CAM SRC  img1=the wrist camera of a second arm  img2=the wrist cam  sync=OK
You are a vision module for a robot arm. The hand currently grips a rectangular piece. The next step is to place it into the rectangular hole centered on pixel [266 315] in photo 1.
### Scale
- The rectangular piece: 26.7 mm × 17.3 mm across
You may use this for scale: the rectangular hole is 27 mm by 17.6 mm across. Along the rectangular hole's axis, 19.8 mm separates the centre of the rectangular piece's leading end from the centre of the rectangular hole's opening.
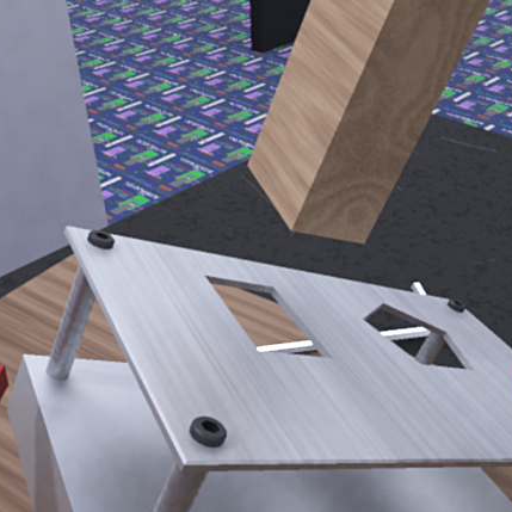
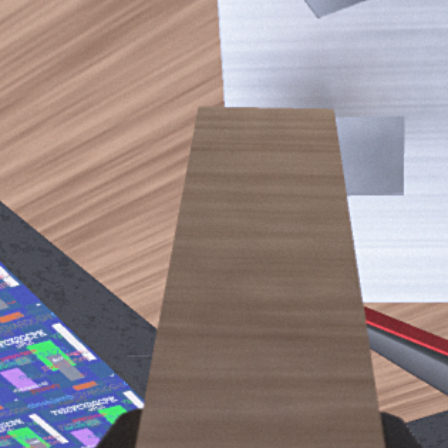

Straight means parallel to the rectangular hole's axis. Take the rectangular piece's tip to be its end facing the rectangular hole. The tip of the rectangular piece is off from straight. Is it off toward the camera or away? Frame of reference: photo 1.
away
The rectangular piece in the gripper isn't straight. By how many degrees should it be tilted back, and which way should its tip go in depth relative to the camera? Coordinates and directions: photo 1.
7°, tip toward the camera
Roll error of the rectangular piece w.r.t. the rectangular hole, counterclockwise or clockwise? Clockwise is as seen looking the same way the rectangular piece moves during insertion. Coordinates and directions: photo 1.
clockwise
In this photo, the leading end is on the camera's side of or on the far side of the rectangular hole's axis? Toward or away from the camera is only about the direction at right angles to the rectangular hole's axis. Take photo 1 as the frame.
far side
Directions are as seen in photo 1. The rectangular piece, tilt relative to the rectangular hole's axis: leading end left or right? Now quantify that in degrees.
0°
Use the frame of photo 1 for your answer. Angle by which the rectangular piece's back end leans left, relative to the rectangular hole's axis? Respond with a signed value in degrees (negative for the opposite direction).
0
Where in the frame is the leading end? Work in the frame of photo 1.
(303, 203)
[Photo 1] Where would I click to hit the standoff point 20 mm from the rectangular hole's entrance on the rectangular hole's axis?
(307, 227)
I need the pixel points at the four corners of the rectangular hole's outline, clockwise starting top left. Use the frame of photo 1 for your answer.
(204, 275), (273, 287), (333, 358), (258, 350)
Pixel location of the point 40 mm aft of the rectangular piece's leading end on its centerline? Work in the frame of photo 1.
(390, 8)
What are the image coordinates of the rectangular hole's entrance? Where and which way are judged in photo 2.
(342, 157)
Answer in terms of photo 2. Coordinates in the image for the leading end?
(265, 149)
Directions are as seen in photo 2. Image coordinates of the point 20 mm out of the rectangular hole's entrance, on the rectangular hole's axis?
(338, 186)
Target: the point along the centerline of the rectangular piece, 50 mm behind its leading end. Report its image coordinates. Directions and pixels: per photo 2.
(263, 261)
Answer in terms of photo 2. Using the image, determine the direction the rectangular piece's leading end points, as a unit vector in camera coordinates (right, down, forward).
[-0.01, -0.54, 0.84]
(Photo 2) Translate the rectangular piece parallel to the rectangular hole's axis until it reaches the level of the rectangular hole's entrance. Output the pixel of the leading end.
(275, 123)
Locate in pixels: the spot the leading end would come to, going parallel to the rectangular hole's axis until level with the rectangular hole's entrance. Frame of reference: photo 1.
(267, 283)
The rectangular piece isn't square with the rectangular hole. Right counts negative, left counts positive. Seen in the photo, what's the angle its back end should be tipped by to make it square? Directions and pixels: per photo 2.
6°
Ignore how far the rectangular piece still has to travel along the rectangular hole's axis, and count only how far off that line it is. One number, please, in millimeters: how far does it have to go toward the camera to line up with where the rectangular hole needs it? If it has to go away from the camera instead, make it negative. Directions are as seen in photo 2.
-3.6 mm
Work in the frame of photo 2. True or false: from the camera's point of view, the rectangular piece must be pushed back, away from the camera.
True
